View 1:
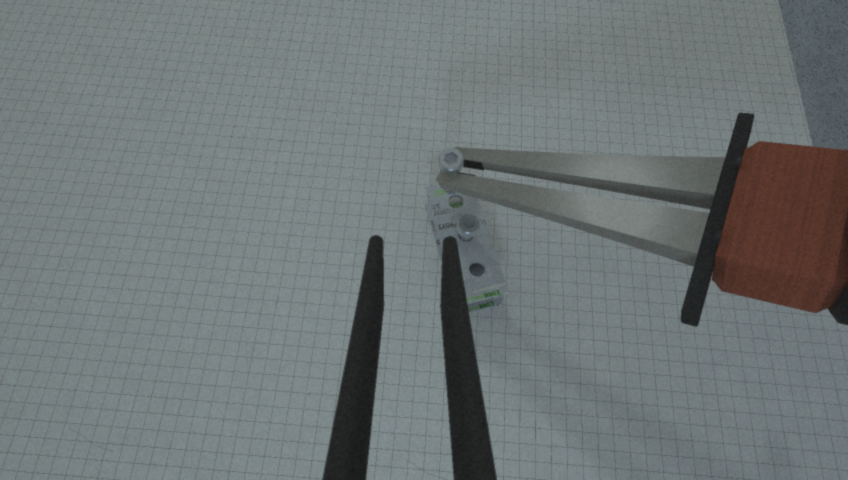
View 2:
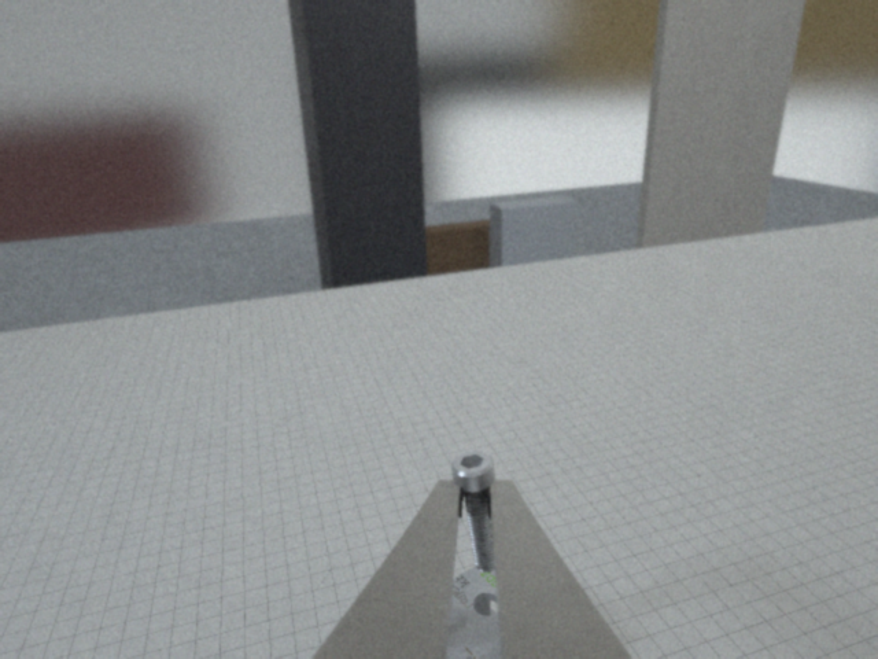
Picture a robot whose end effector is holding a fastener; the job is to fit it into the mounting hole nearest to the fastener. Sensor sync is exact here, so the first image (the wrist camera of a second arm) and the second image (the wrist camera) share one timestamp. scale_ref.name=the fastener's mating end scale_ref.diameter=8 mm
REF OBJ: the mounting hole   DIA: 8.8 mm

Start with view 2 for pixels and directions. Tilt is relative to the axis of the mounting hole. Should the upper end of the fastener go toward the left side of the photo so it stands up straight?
No

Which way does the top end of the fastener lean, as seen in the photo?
Left

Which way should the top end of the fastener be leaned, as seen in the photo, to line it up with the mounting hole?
Right

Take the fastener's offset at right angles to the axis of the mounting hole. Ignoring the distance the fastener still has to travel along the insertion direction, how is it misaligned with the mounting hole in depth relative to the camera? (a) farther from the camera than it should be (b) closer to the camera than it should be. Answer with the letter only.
a

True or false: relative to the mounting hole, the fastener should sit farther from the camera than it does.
False
